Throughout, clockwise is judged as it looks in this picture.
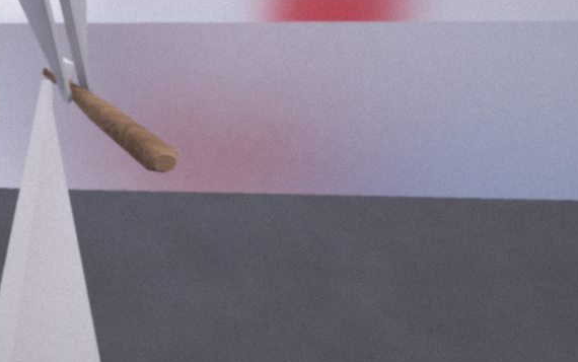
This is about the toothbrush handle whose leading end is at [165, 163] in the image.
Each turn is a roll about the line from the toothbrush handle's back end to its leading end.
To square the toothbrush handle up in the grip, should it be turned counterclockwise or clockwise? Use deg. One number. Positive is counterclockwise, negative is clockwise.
29.5
